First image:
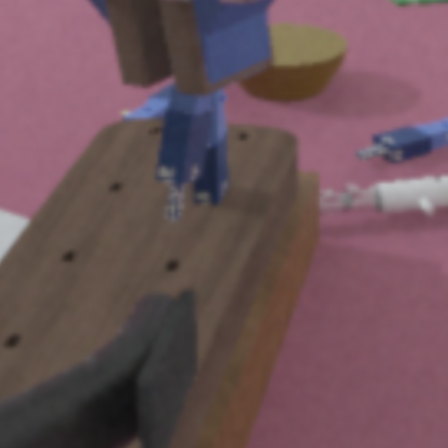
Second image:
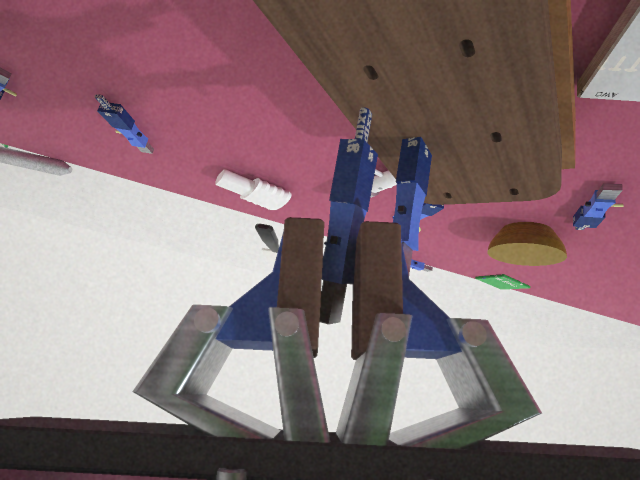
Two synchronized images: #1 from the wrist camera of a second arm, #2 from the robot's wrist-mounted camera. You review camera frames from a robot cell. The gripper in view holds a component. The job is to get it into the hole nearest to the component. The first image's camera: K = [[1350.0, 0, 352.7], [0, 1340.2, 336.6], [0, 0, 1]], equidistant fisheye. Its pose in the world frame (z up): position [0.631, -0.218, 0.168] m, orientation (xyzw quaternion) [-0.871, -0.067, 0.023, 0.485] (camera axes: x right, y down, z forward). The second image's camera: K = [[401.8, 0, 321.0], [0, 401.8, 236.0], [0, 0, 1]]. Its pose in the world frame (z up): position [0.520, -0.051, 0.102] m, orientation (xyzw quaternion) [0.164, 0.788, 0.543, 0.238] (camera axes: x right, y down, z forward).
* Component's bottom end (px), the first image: [173, 219]
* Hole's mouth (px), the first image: [172, 265]
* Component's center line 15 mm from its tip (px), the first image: [183, 148]
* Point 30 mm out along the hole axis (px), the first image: [167, 131]
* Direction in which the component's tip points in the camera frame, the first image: [-0.17, 0.92, 0.34]
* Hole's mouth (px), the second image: [370, 72]
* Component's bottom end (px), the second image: [366, 111]
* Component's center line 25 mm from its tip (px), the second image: [347, 214]
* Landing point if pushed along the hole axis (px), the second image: [373, 76]
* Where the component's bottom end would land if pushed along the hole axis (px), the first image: [175, 261]
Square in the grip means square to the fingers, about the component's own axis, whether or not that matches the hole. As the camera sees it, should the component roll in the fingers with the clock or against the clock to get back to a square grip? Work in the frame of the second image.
with the clock
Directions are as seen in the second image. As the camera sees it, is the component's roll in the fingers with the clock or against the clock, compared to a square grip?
against the clock
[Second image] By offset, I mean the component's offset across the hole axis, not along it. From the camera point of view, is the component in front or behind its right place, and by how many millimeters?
Behind, 1.3 mm
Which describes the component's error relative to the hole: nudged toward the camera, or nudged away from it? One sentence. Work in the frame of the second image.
It's nudged away from the camera.
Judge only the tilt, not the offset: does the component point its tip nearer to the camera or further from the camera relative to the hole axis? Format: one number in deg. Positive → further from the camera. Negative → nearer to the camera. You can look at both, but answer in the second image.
-14
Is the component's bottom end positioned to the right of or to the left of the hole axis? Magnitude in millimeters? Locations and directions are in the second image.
0.7 mm right
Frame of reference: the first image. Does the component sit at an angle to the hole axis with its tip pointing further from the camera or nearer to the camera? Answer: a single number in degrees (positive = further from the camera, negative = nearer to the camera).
-10
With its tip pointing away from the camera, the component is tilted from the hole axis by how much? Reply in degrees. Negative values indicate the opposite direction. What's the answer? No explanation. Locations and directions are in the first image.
-10
